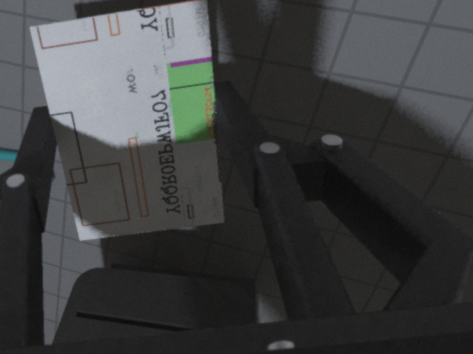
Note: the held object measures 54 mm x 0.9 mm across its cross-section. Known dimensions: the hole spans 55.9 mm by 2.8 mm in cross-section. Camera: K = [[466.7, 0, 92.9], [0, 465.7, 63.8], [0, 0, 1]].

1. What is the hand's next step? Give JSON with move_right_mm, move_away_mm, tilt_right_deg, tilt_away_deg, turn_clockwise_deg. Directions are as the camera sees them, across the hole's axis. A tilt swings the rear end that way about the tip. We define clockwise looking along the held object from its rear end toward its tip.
{"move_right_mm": -5.7, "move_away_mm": -17.4, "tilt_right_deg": 1, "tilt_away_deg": 0, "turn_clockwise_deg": 15}
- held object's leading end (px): (151, 231)
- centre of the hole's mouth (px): (149, 324)
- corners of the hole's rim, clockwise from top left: (77, 310), (229, 332), (229, 339), (75, 316)
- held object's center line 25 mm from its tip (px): (142, 176)
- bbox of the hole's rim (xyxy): [75, 310, 229, 339]
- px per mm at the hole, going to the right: 2.8
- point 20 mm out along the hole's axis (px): (142, 284)
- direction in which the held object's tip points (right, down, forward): [0.17, 0.91, 0.39]
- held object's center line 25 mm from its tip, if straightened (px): (143, 177)
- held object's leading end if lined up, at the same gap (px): (140, 270)
